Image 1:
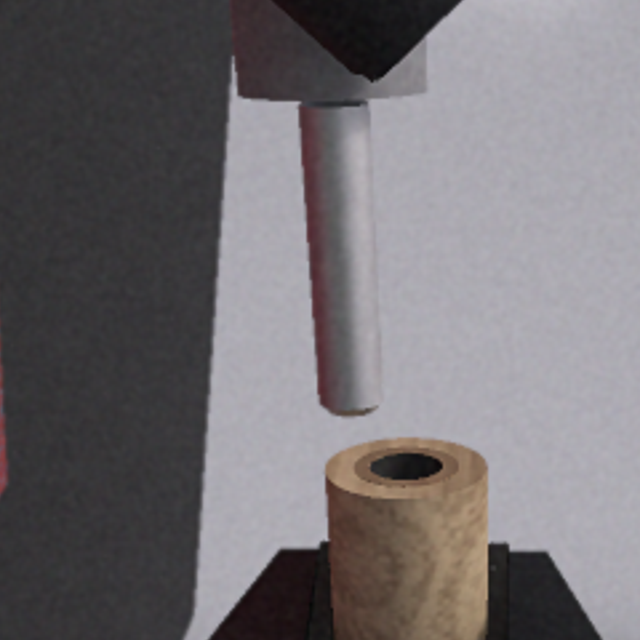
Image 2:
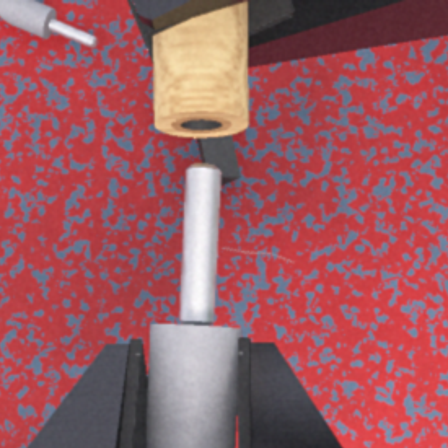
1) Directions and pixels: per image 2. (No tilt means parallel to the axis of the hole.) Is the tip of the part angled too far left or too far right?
Too far right
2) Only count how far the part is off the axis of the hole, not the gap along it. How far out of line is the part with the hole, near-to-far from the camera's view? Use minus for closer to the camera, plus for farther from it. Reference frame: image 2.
+3.2 mm
